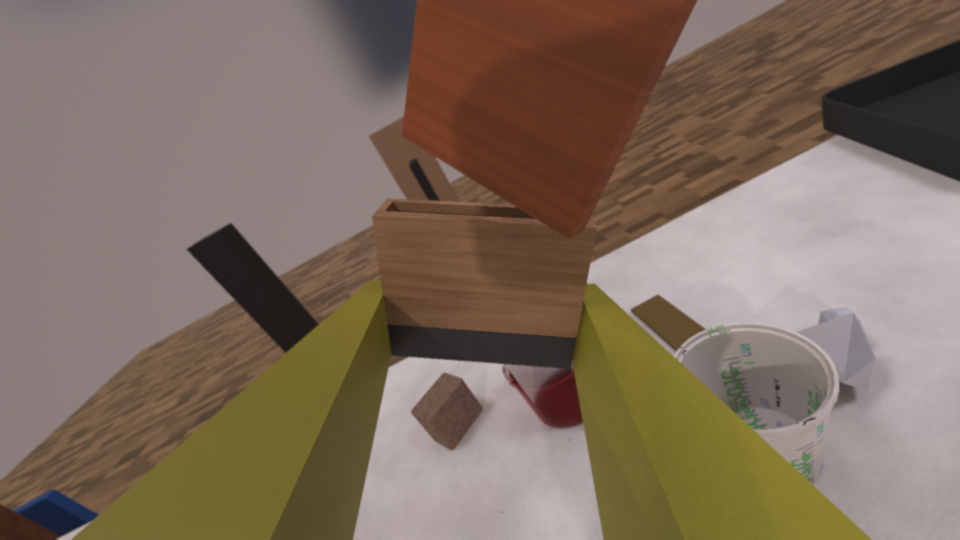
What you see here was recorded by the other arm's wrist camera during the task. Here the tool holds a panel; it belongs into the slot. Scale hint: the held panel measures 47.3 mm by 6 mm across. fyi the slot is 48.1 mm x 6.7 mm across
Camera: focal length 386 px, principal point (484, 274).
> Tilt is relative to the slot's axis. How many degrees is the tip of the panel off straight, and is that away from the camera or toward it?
8°, away from the camera

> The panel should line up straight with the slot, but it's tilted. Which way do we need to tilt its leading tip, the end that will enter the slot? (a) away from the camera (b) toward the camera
b

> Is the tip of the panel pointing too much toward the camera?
No

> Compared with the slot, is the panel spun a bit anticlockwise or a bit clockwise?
clockwise

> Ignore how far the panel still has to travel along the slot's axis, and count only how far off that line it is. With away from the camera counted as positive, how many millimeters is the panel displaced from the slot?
-7.1 mm

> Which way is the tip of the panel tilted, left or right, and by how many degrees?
Left, 13 degrees
